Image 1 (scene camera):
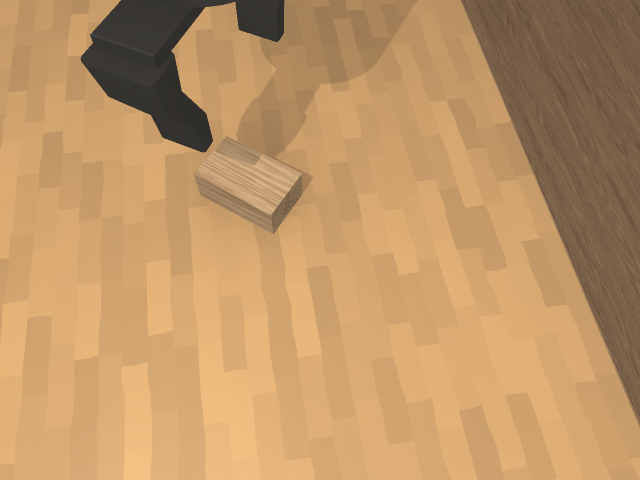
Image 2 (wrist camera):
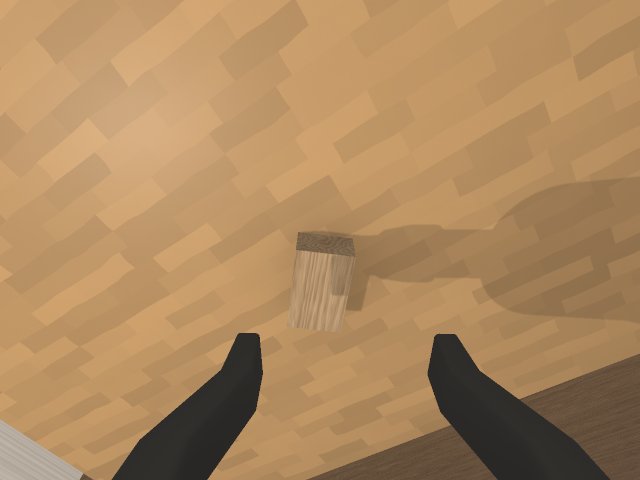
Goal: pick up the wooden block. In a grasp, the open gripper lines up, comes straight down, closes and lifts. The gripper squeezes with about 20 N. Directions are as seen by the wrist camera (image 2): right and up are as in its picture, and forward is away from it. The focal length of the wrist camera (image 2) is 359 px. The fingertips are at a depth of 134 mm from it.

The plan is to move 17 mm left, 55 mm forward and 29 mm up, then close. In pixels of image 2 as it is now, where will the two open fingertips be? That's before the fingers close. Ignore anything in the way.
[246, 266] and [367, 266]

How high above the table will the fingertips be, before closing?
12 mm

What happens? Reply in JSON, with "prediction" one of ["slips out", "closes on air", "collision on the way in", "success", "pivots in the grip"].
{"prediction": "success"}

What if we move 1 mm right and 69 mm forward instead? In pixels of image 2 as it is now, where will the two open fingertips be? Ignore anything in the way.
[284, 315] and [395, 316]
